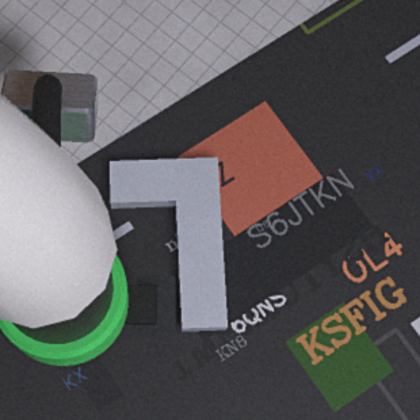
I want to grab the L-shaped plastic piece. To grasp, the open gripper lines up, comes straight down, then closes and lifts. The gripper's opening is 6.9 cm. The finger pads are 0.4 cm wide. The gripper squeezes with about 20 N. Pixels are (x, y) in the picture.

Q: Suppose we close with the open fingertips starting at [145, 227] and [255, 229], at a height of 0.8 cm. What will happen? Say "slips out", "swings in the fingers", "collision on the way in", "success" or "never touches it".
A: success
